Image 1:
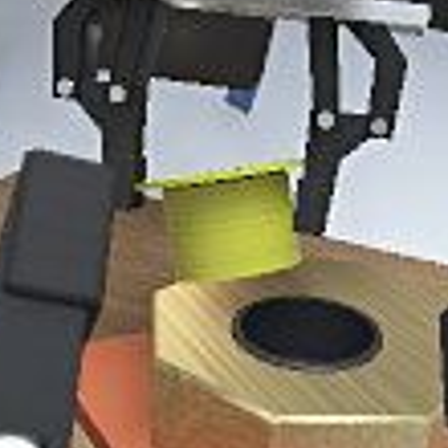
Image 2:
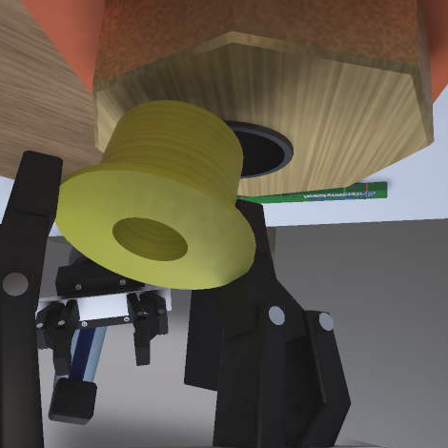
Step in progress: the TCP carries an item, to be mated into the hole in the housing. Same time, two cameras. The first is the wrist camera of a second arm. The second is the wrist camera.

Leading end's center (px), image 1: (239, 270)
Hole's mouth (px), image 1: (307, 328)
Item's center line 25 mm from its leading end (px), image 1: (225, 187)
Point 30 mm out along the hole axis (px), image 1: (317, 233)
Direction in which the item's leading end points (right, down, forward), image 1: [0.15, 0.97, 0.19]
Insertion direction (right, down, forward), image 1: [-0.10, 0.88, 0.46]
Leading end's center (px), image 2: (176, 154)
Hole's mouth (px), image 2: (224, 156)
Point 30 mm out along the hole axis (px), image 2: (217, 242)
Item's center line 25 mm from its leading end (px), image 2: (154, 224)
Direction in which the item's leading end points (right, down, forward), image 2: [0.25, -0.81, 0.52]
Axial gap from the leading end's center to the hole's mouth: 9.7 mm
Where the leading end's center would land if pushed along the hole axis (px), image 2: (179, 123)
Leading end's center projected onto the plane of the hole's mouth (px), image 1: (237, 298)
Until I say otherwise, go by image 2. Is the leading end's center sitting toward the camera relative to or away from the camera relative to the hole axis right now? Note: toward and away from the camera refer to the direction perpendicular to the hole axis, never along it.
Toward
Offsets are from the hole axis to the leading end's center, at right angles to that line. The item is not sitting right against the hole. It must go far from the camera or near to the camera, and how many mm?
Far from the camera, by 22.1 mm.
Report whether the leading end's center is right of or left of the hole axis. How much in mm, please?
Left, 14.8 mm
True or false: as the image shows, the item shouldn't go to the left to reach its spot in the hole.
True
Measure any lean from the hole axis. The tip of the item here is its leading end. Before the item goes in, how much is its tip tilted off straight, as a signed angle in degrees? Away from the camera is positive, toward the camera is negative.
+21°
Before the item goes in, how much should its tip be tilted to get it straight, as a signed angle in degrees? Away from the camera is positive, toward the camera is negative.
-21°
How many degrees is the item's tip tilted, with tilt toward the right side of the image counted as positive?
7°
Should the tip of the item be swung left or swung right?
It should be swung left.
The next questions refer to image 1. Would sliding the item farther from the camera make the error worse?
Yes
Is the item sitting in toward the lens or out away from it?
out
